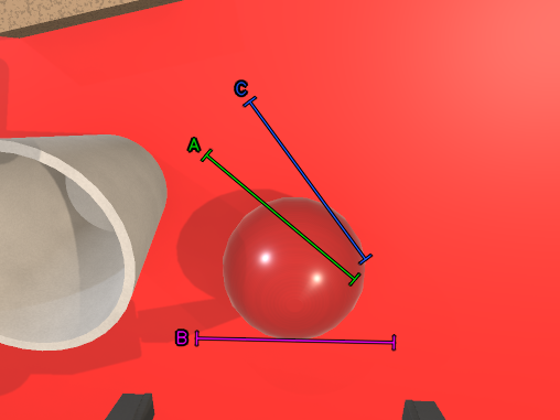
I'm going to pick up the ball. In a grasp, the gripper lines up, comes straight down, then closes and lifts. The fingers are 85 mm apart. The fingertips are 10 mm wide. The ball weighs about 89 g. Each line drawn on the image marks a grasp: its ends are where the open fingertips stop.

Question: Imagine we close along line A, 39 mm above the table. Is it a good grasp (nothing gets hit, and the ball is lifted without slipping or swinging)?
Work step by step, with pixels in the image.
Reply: Open fingertips: [206, 155] and [354, 279]
Way in: a finger hits the ball at [353, 301].
Answer: No.
